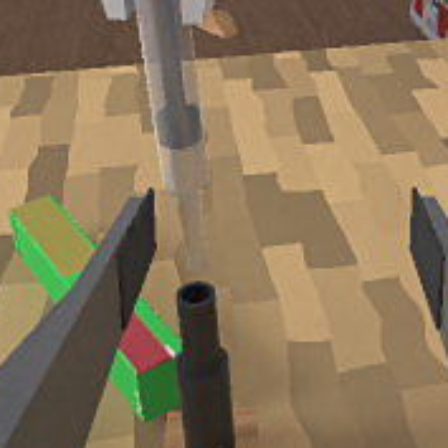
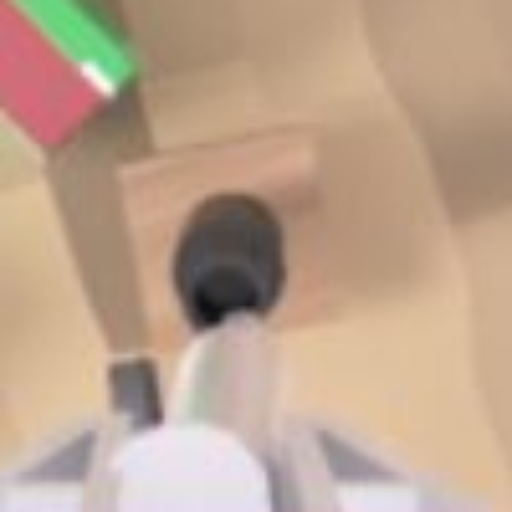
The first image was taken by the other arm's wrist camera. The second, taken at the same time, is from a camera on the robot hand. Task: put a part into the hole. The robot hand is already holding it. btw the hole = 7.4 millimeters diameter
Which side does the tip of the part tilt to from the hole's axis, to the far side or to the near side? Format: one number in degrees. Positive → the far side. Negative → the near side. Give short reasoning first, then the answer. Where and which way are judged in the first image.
Tip at (198, 266)
50 mm back along its center line: (172, 79)
If it were straight, that would be at (180, 76)
The difference has a component of 2.3 px to the near side
At about 1.91 px/mm, that's 2.3 / 1.91 = 1.2 mm
Its tail end leans asin(1.2 / 50) = 1° that way, so its tip points to the far side
Answer: +1
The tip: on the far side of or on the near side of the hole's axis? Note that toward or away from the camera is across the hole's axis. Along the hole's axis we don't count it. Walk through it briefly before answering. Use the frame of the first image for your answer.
Tip at (198, 266), hole at (195, 294)
Gap along the axis ≈ 10.3 mm
Pushed straight in, it lands at (201, 299)
Its miss has a component of 6.6 px to the near side
Scale that way ≈ 2.59 px/mm
Offset = 6.6 / 2.59 = 2.5 mm
Answer: Near side
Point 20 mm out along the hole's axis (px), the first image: (189, 227)
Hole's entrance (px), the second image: (225, 299)
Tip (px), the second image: (242, 331)
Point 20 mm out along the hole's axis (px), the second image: (222, 326)
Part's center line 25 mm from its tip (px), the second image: (233, 380)
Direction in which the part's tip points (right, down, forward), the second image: [0.03, -0.22, 0.97]
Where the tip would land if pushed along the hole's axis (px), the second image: (243, 317)
